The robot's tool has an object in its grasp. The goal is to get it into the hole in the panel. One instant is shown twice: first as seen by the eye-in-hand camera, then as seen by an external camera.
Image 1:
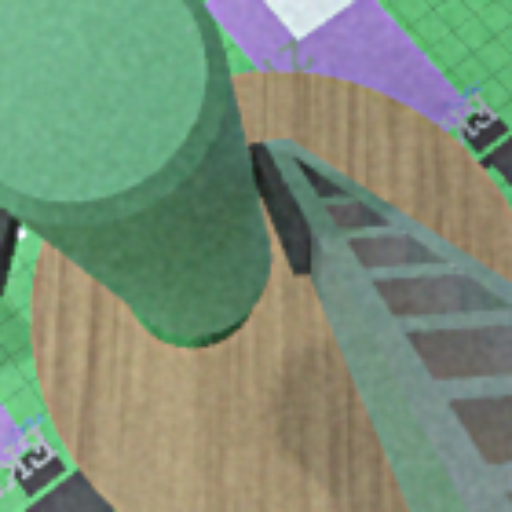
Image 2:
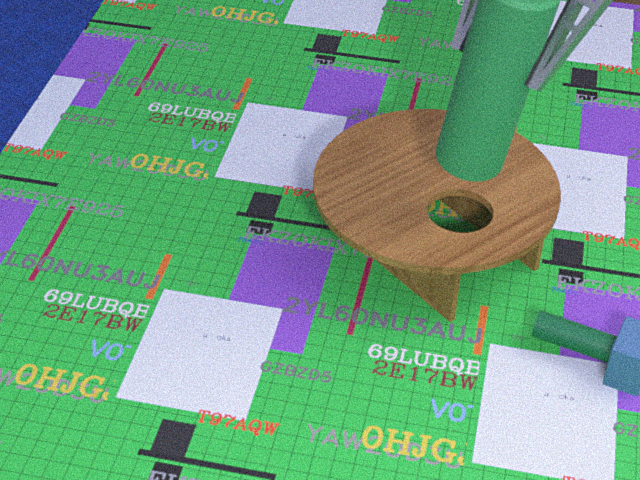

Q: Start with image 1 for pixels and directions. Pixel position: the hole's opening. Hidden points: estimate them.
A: (191, 281)
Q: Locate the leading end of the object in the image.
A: (195, 260)
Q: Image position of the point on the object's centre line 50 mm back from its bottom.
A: (153, 195)
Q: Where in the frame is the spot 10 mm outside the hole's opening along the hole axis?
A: (193, 272)
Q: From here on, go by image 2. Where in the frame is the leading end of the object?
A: (468, 159)
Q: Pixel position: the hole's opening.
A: (460, 210)
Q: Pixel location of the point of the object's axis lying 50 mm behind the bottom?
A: (495, 74)
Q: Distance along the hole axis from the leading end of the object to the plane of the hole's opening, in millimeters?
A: 29.0 mm
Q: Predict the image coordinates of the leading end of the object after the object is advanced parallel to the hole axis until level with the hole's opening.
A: (462, 209)
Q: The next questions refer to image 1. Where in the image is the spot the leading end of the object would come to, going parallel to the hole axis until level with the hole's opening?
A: (191, 286)
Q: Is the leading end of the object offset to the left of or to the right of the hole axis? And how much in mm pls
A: Left, 0.1 mm
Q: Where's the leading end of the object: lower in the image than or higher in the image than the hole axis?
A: Lower
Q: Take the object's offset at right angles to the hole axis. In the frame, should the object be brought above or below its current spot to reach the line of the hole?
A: Above
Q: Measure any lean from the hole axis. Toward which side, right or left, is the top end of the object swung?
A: left
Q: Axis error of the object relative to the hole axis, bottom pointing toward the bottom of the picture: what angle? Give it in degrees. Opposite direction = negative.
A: -1
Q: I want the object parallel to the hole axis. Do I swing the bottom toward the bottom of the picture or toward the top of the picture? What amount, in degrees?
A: Down, 1 degree
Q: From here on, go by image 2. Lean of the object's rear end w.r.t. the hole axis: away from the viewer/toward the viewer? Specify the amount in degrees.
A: Toward, 5 degrees
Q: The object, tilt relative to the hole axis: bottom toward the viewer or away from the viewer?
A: Away
